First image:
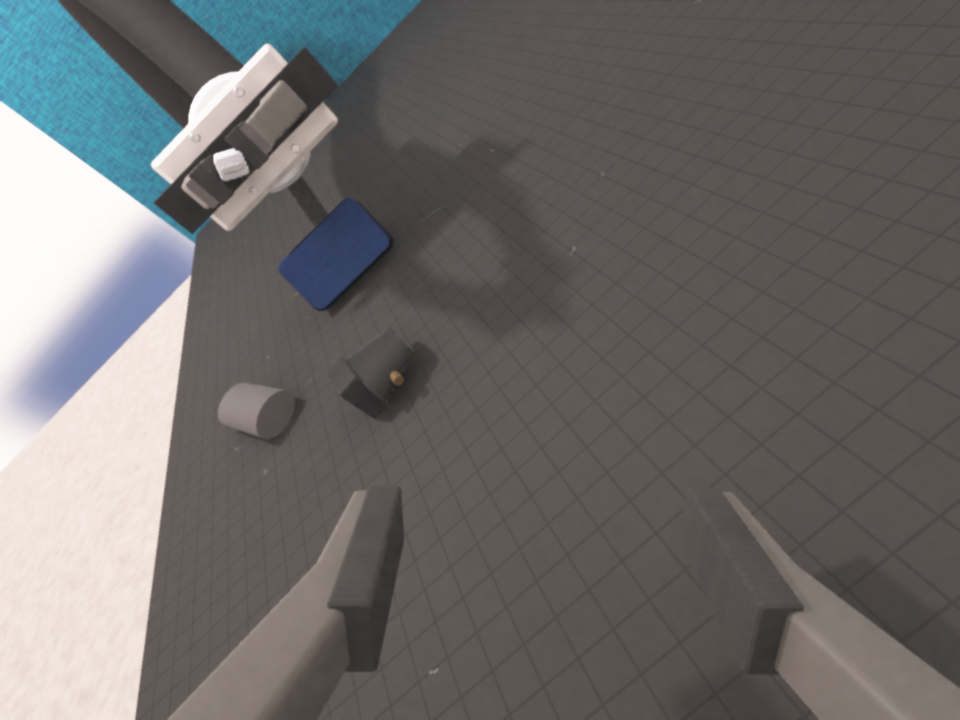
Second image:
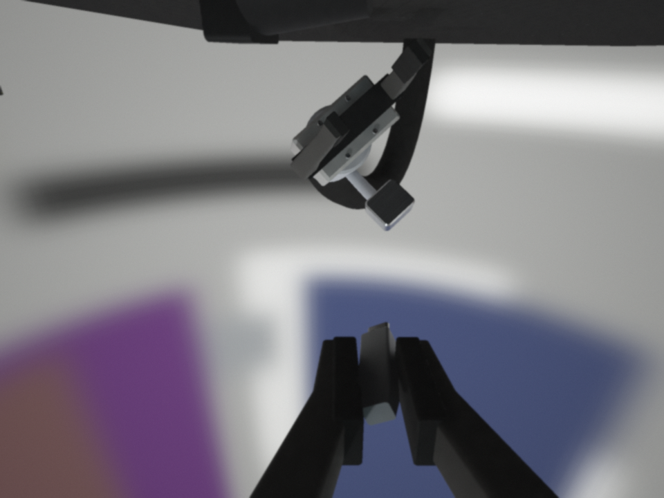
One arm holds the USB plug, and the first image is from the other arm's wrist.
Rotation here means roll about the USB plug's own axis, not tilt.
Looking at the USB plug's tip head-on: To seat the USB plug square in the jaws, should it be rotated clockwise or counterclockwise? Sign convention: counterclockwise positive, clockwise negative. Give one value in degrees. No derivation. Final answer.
26
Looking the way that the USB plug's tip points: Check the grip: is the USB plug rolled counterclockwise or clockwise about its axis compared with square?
Counterclockwise
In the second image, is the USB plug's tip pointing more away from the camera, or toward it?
Away
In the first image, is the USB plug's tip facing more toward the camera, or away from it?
Toward
